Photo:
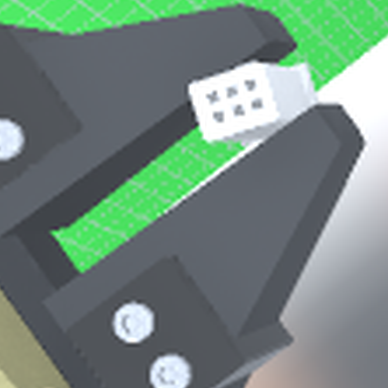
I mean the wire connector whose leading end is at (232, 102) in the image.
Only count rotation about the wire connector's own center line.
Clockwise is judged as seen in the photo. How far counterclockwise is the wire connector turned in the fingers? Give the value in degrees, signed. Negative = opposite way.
-19
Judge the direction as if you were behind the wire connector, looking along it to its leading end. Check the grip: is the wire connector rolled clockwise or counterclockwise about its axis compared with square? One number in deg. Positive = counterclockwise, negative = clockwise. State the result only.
+19
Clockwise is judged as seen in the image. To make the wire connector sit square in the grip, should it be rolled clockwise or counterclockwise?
Counterclockwise
